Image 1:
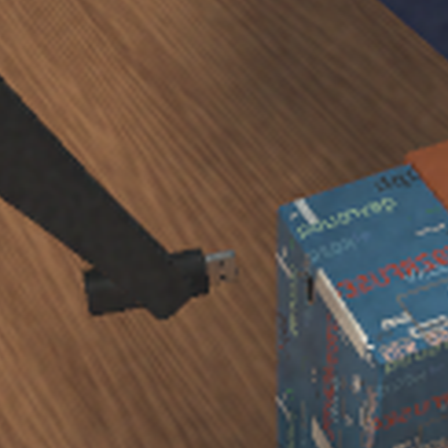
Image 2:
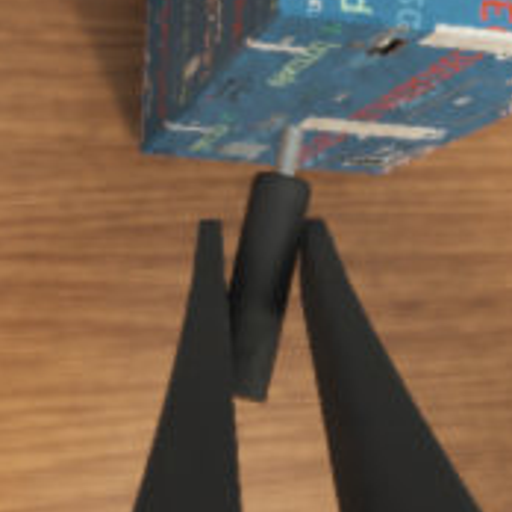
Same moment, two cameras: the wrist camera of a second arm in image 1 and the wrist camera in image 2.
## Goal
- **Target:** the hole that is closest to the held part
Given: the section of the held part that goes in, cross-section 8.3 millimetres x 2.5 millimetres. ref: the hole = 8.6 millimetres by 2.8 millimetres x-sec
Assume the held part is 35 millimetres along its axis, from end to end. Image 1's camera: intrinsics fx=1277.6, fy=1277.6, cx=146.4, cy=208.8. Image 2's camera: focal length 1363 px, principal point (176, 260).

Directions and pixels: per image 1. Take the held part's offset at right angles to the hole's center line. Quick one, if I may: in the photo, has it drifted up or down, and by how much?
Up, 10.6 mm

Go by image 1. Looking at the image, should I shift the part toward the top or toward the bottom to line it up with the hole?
Shift it toward the bottom of the image.

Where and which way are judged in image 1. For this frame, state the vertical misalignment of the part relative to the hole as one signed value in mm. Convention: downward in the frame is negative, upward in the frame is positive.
+10.6 mm

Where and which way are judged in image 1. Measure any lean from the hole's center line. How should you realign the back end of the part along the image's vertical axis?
Tilt it down

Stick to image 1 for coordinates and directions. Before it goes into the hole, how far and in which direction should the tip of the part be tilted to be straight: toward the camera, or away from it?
6° away from the camera

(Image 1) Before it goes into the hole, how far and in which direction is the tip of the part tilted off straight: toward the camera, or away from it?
6° toward the camera

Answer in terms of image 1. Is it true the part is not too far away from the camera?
No

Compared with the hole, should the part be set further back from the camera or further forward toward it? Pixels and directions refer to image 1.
Further forward
